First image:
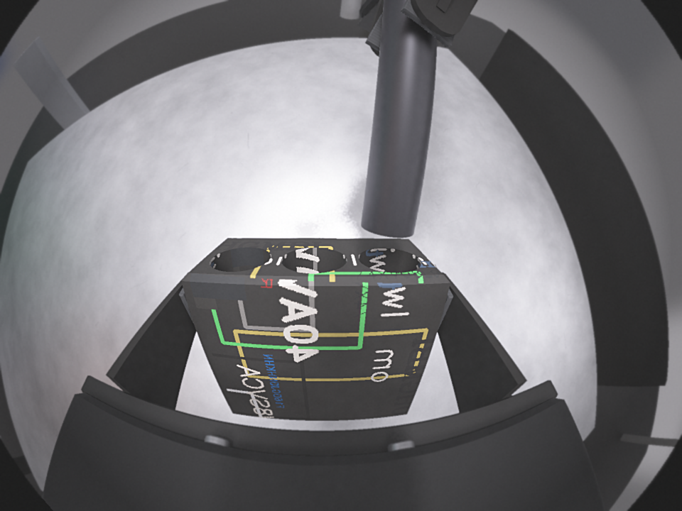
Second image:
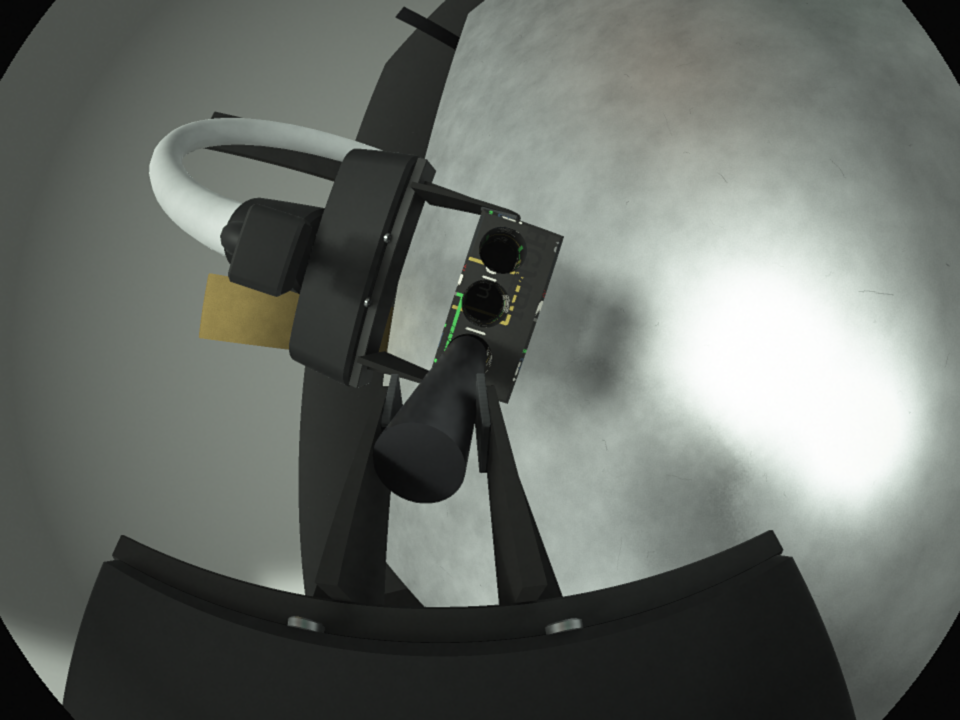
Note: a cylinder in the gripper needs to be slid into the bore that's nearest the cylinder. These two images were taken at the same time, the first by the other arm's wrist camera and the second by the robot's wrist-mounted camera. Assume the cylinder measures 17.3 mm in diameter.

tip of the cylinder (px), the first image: (387, 228)
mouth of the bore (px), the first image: (390, 259)
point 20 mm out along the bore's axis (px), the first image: (395, 200)
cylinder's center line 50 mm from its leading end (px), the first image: (406, 72)
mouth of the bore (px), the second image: (468, 357)
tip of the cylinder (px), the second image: (466, 356)
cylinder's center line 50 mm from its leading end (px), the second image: (448, 395)
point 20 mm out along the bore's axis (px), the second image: (466, 366)
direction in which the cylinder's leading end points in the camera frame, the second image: [0.06, -0.20, 0.98]
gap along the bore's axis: 11 mm
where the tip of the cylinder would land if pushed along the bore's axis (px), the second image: (467, 351)
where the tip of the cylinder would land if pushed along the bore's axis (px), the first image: (384, 260)
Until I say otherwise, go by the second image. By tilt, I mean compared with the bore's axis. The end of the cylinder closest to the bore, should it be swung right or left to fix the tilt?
It should be swung left.
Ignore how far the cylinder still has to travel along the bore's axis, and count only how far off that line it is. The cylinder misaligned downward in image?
No
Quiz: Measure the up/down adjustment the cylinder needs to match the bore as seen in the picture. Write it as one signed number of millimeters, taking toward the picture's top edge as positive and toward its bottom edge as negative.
-3 mm
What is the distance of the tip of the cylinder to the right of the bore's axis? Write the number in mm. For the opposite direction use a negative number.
0
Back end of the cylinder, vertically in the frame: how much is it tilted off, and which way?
3°, down
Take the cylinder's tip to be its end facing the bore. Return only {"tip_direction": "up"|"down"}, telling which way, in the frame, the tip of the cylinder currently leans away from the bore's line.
{"tip_direction": "up"}
